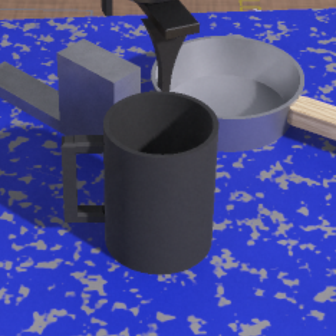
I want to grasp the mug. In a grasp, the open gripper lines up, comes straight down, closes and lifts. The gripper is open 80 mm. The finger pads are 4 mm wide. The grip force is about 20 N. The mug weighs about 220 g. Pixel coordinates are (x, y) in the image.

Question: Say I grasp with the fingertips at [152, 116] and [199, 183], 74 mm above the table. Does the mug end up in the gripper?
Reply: Yes
